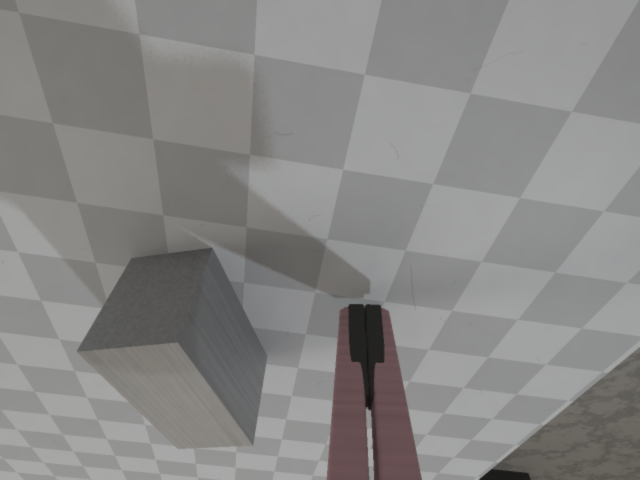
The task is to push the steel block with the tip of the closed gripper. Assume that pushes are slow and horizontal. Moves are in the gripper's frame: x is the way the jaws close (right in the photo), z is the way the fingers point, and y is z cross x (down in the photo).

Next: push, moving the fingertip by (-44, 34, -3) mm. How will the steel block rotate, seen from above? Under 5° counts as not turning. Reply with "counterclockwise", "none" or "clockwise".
clockwise

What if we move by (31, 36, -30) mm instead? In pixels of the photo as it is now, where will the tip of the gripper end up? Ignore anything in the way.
(453, 451)
